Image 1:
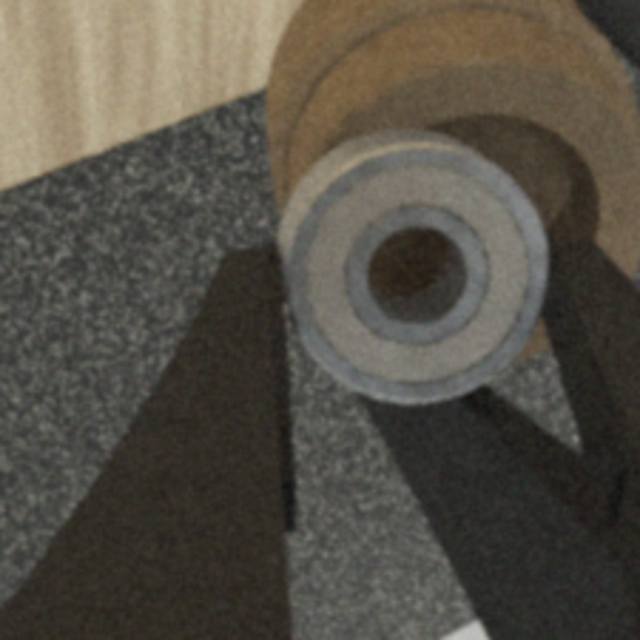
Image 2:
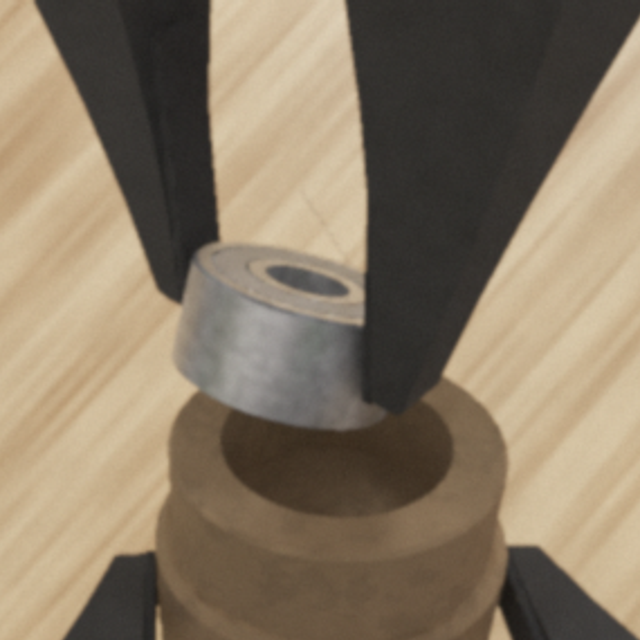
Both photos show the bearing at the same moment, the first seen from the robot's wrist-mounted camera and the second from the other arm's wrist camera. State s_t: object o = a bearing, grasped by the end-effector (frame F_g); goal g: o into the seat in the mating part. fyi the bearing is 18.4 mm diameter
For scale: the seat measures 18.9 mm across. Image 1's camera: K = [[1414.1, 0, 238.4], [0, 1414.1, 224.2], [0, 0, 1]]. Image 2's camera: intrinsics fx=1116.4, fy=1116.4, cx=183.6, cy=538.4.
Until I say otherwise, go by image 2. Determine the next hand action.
Tilt the bearing's rear end 12.7° to the left and 14.9° toward the viewer, pivoting on its leading end. Move the bearing 4.9 mm to the right and 3.8 mm toward the viewer. Then push it straight in.
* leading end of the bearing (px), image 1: (400, 250)
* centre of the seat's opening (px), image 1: (476, 225)
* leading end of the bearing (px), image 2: (279, 378)
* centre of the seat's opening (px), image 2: (336, 440)
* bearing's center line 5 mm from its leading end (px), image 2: (296, 321)
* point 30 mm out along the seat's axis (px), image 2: (366, 65)
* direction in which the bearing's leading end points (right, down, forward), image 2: [-0.22, 0.85, 0.49]
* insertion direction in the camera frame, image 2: [0.03, 0.73, 0.68]
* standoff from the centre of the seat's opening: 3.2 mm
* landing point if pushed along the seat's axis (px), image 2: (278, 409)
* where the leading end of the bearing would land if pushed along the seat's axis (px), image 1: (395, 229)
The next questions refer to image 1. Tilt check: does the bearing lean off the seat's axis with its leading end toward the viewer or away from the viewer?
away
